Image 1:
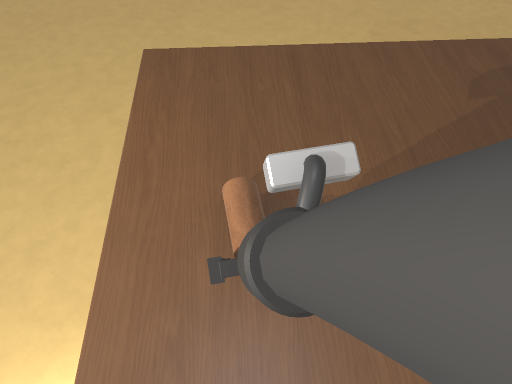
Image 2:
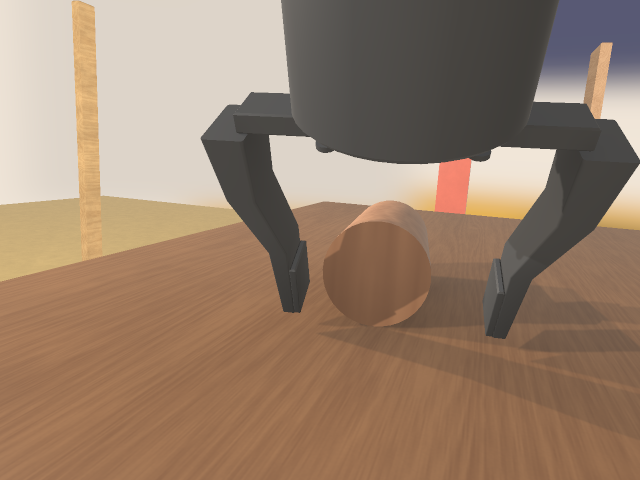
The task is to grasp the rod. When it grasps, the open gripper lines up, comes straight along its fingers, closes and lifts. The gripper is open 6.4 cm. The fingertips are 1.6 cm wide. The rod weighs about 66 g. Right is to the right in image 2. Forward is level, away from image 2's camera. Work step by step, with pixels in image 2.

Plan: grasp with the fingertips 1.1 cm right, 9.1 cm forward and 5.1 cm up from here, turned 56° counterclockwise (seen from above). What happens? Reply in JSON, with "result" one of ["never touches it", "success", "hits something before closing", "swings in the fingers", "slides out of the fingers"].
Open fingertips: [354, 160] and [426, 163]
Their height above the table: 6.1 cm
Way in: clear.
Between the pads: nothing. They close 2.0 cm short of it.
Answer: {"result": "never touches it"}
